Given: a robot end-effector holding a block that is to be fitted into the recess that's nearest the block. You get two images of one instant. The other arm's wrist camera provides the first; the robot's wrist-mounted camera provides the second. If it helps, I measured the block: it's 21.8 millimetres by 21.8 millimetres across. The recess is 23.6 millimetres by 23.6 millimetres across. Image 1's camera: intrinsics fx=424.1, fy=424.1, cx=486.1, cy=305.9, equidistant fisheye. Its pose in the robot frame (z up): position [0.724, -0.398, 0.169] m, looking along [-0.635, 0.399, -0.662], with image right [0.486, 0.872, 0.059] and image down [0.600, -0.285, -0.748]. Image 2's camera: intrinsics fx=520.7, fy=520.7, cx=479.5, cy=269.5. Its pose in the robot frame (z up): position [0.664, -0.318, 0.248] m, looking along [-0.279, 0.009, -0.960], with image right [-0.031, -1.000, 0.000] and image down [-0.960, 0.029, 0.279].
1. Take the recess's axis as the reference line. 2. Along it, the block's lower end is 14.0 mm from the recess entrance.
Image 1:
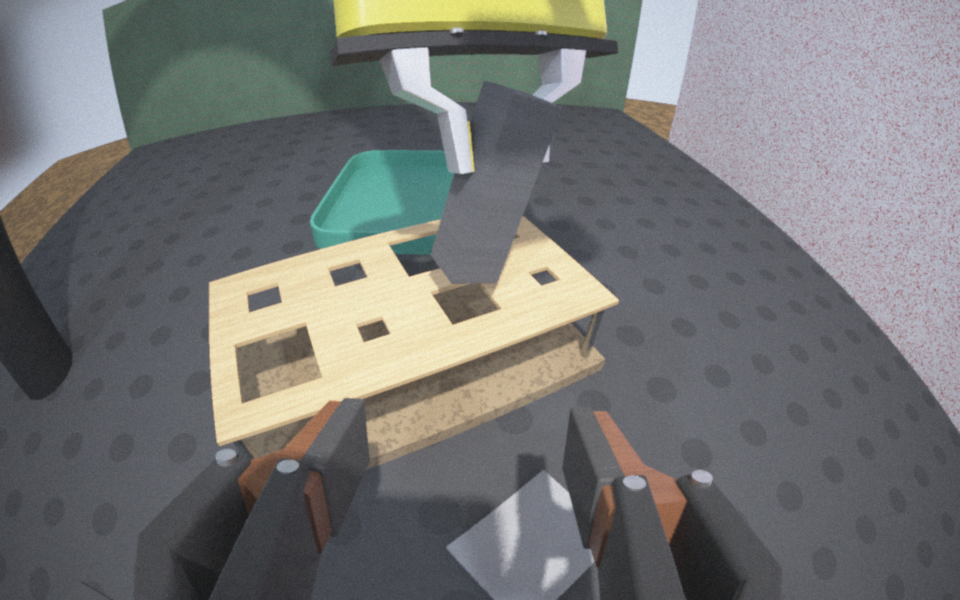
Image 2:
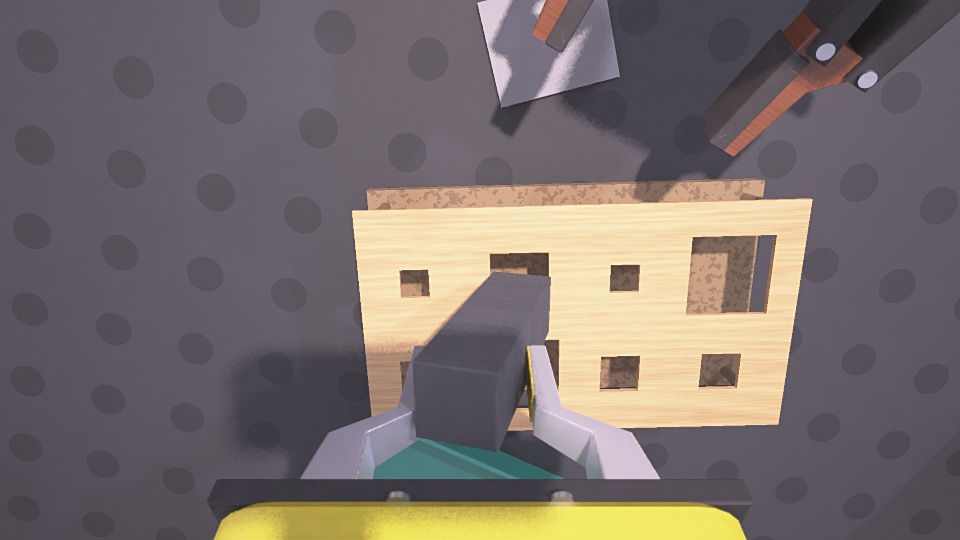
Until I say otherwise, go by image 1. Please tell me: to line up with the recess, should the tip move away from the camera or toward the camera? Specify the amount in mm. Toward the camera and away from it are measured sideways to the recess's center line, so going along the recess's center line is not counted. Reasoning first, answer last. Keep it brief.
Image 1: tip at (463, 270), recess at (465, 300)
Image 2: tip at (521, 301), recess at (519, 281)
Let g be the gap along the axis, d the offset away from image 1's camera, and s the offset to the right in image 1
s ≈ -1.3 mm
In image 1 it looks 12.6 mm out along the axis: 0.76 g + 0.65 d = 12.6
In image 2 it looks -1.0 mm across the axis (right is positive): -0.65 d - 0.76 s = -1.0
Solving: g = 14.0 mm, d = 3.1 mm
=> Toward, 3.1 mm

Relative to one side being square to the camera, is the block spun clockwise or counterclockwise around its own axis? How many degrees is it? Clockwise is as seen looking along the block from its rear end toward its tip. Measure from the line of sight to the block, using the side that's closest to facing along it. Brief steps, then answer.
Across its tip, its midline runs from (441, 269) to (483, 270)
Square to the camera, that would run from (439, 262) to (486, 277)
So it's rolled about 35° counterclockwise
=> Counterclockwise, 35°

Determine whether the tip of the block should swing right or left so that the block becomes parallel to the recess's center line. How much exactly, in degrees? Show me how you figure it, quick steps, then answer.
Tip at (463, 270)
50 mm back along its center line: (500, 158)
If it were straight, that would be at (467, 158)
The difference has a component of 34.0 px right
At about 2.74 px/mm, that's 34.0 / 2.74 = 12.4 mm
Its rear end leans asin(12.4 / 50) = 14° that way, so its tip points left
=> Right, 14°

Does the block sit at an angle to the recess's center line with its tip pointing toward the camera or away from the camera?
Toward
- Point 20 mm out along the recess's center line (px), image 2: (523, 297)
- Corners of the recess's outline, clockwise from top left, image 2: (489, 253), (549, 252), (548, 308), (490, 309)
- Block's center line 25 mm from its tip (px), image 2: (505, 326)
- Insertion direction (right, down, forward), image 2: [0.00, -0.28, 0.96]
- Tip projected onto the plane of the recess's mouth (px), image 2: (518, 289)
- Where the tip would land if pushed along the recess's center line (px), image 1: (462, 295)

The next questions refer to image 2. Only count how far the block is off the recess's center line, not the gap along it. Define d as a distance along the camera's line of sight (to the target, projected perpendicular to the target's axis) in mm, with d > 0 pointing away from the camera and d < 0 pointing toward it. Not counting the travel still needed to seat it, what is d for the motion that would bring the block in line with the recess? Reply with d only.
-3.2

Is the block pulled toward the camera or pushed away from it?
pushed
